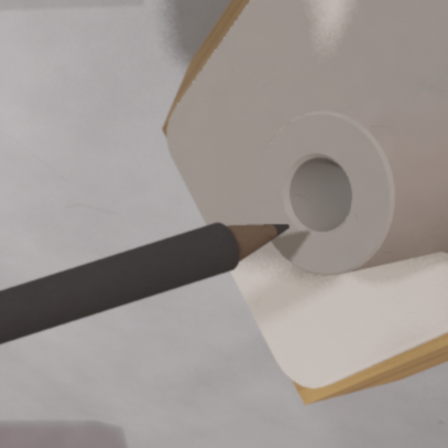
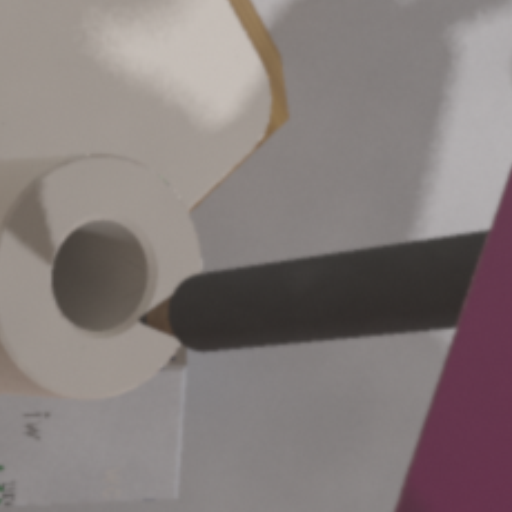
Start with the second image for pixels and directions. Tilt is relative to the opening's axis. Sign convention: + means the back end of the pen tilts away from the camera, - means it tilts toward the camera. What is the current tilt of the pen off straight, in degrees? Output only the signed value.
-8
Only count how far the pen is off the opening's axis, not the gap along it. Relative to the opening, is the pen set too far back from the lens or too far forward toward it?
Too far forward toward the lens, 2.4 mm.
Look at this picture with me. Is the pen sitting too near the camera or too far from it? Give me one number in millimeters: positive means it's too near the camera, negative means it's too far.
+2.4 mm
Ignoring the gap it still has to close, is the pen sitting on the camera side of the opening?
Yes
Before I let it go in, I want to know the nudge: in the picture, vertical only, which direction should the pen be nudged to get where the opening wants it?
Up
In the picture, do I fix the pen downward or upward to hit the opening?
Fix it upward in the picture.
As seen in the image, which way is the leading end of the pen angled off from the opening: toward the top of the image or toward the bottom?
bottom
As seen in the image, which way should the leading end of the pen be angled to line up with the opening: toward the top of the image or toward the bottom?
top
